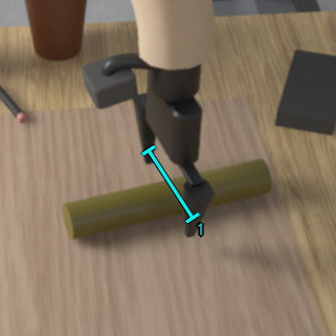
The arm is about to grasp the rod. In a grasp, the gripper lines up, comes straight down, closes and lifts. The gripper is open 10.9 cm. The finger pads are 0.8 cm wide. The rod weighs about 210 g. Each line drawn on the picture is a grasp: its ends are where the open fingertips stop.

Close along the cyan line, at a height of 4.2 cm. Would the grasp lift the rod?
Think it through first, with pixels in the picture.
Open fingertips: (148, 150) and (192, 217)
Way in: clear.
Between the pads: nothing. They close 0.5 cm short of it.
Answer: No.
